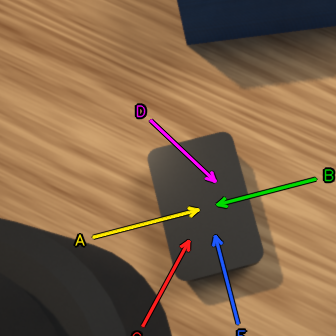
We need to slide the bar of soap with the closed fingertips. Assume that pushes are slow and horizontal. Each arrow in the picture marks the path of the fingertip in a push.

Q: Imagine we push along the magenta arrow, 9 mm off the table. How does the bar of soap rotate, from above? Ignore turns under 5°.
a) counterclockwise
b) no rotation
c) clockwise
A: c
